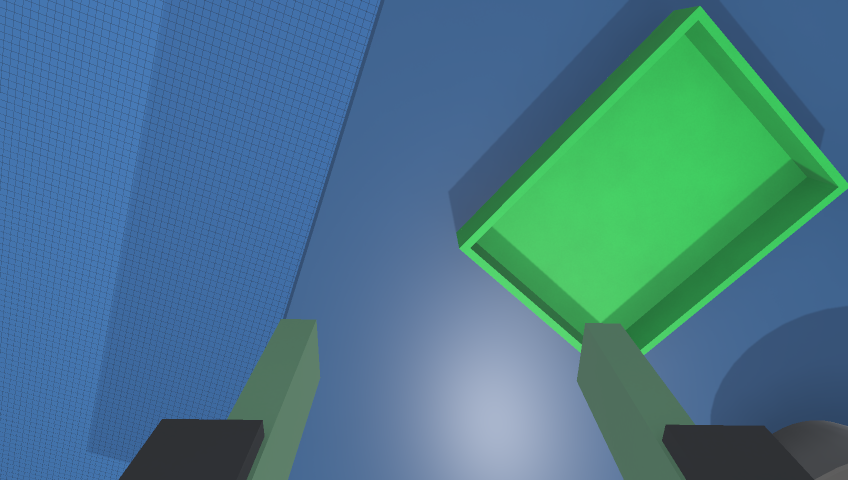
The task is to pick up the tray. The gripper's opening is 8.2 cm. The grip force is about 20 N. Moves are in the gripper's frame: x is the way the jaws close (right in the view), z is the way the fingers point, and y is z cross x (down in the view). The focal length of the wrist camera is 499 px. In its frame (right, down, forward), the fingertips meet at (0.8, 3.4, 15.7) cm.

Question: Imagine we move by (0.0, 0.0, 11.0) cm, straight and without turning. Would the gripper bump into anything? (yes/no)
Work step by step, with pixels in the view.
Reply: Path of the gripper's tip: (449, 349) to (438, 233)
Height above the table: 12.6 cm to 1.6 cm
Nothing is in the way.
Answer: no

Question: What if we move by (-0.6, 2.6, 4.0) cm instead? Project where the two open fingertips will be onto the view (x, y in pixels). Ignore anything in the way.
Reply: (327, 349) and (527, 352)

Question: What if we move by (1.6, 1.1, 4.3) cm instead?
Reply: (381, 313) and (584, 316)

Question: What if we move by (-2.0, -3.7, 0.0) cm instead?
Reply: (242, 235) and (527, 239)

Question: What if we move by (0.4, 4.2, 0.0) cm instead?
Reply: (337, 454) and (576, 457)
